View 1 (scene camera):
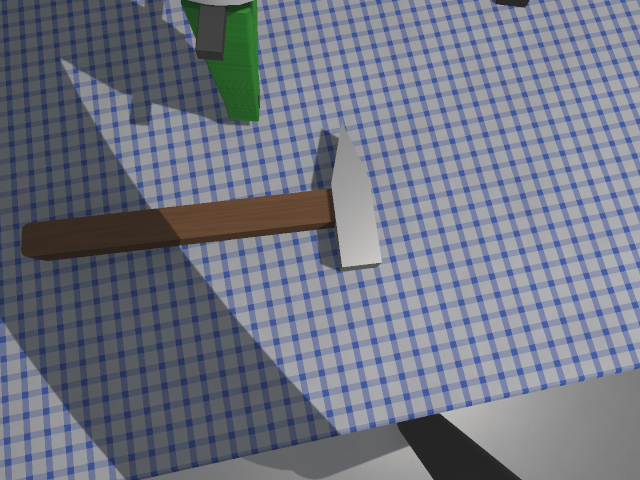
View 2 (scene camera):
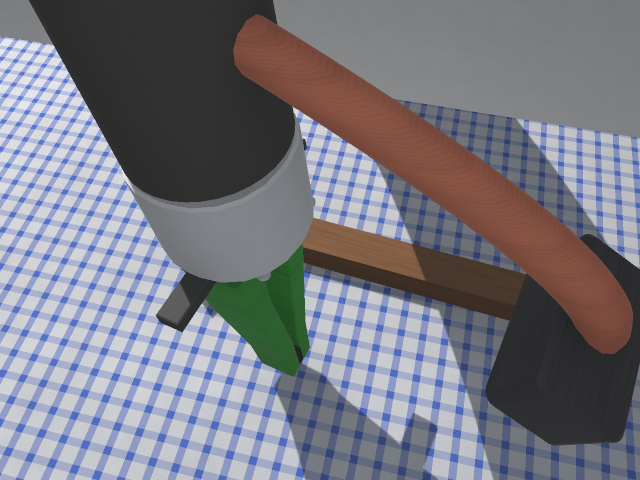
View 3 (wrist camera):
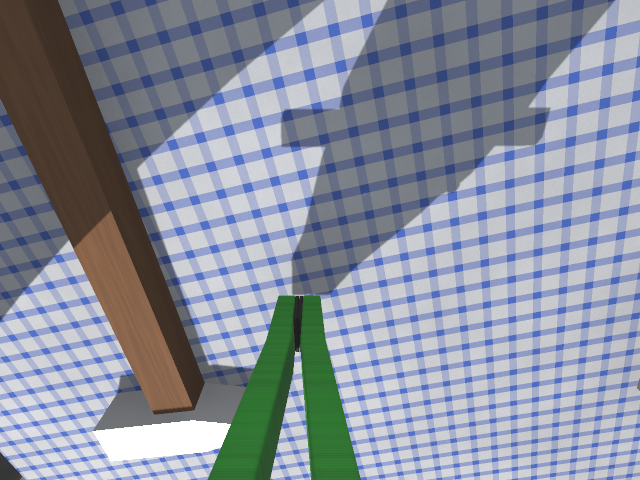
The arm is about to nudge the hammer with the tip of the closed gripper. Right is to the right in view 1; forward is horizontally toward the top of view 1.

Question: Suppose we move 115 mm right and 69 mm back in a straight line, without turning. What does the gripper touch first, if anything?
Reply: The hammer
